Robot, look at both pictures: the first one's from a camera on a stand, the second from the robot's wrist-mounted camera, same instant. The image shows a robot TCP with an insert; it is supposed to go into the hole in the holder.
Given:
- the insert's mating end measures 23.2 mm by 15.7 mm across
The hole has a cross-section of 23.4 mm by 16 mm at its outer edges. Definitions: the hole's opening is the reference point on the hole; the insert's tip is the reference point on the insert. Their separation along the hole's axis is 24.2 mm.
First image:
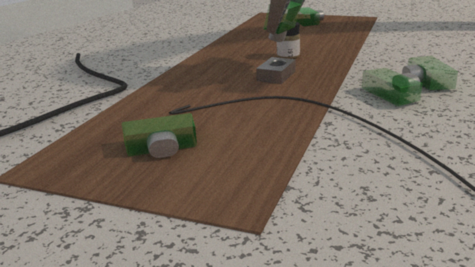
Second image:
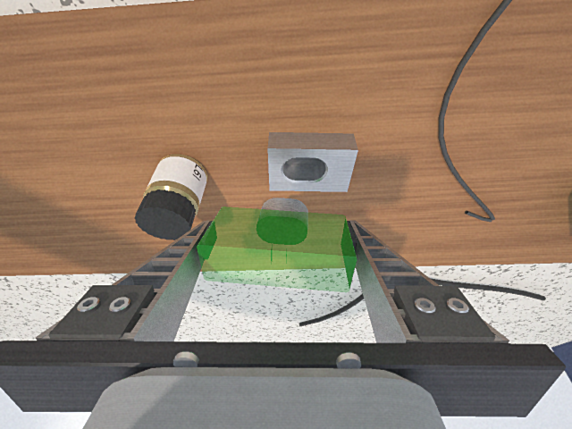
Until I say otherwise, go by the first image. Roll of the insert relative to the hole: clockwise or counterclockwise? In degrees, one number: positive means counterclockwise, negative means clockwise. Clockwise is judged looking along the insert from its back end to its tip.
0

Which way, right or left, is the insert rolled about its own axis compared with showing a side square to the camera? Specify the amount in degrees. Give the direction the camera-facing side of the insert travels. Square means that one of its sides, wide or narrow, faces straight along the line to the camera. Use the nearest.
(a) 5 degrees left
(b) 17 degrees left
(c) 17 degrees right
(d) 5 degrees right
b

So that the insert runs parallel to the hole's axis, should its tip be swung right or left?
right

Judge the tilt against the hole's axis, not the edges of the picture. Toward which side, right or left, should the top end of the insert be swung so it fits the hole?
left

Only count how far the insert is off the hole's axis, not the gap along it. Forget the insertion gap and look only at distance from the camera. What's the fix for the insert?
Move it toward the camera.

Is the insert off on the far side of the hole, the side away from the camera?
Yes
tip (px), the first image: (276, 39)
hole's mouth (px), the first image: (278, 62)
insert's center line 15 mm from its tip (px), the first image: (280, 26)
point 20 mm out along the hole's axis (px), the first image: (277, 45)
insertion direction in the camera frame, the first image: [0.04, 0.91, 0.42]
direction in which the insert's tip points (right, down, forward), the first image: [-0.23, 0.87, 0.44]
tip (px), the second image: (284, 211)
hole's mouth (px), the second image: (304, 170)
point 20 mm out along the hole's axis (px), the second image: (305, 197)
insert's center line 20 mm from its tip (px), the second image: (280, 236)
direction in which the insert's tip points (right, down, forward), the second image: [0.09, -0.57, 0.82]
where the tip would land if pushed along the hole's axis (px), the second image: (285, 178)
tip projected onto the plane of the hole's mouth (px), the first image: (276, 60)

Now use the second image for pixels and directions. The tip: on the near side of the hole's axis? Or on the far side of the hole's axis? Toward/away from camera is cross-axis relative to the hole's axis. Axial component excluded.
far side

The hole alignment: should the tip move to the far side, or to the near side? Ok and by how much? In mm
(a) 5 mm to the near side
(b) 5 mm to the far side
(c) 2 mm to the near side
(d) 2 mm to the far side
a

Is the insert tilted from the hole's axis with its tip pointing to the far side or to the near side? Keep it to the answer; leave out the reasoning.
far side

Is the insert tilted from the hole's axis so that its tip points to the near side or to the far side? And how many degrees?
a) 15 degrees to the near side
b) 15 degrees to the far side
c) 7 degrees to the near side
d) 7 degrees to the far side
b

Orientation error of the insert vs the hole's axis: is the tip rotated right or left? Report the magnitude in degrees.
4 degrees right

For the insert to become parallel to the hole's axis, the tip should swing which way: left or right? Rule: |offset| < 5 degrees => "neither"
neither
